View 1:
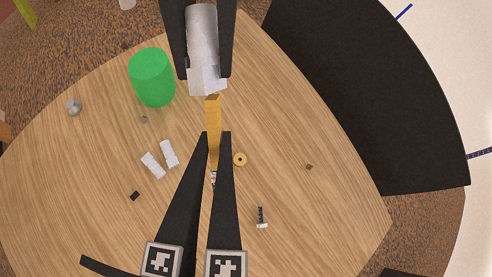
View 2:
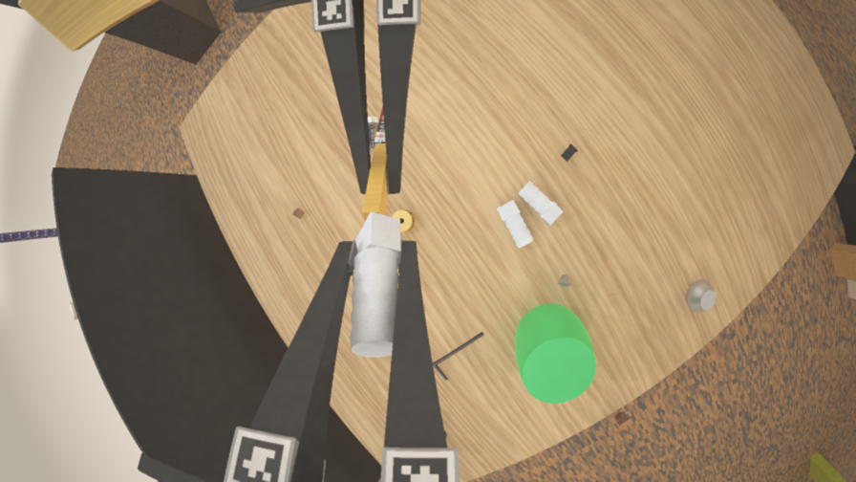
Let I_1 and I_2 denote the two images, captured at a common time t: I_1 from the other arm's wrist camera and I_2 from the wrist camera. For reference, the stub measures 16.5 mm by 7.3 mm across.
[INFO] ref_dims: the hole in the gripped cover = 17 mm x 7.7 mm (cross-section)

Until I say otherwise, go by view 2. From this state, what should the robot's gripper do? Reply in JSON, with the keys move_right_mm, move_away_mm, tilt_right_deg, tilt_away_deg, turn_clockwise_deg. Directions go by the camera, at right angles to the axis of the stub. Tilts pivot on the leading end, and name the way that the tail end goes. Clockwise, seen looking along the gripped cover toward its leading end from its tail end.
{"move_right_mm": -1.9, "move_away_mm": 0.4, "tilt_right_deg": -4, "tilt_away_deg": 0, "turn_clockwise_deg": -28}
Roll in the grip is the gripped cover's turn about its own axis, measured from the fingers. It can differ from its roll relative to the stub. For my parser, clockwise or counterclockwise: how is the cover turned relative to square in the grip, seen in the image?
clockwise
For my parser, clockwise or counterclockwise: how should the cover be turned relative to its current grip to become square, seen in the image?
counterclockwise
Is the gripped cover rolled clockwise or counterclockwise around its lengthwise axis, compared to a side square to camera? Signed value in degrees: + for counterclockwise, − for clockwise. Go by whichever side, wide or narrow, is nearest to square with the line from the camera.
-19
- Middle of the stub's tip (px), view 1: [212, 96]
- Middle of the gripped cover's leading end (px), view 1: [209, 91]
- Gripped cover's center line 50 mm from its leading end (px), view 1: [201, 13]
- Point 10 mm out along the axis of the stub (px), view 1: [211, 81]
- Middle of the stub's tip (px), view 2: [373, 224]
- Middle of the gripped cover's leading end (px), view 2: [376, 230]
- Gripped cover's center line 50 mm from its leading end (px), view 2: [375, 339]
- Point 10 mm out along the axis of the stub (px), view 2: [370, 242]
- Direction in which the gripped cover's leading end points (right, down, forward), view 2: [-0.07, -0.80, 0.60]
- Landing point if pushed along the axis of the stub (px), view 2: [377, 224]
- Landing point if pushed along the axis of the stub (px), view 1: [209, 97]
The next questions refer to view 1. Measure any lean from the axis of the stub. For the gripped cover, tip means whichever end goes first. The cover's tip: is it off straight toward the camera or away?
Toward, by 2°.
